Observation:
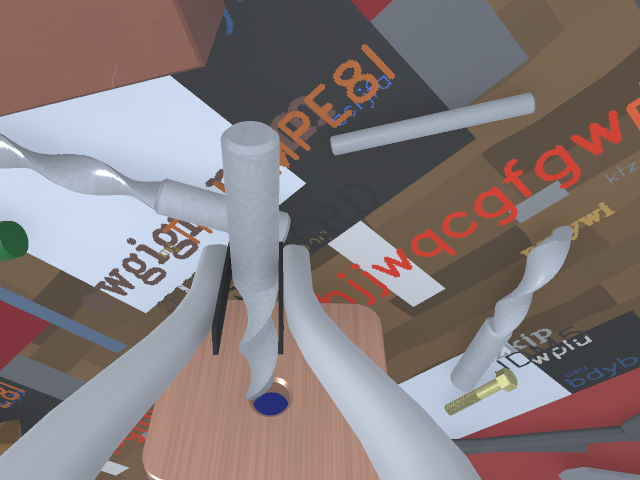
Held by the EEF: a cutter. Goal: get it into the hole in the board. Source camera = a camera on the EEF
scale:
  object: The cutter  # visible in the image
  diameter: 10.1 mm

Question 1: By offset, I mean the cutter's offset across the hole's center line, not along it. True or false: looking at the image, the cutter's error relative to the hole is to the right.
False
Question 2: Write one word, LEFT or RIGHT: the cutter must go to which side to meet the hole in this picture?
RIGHT
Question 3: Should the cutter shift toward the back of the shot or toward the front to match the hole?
Toward the front
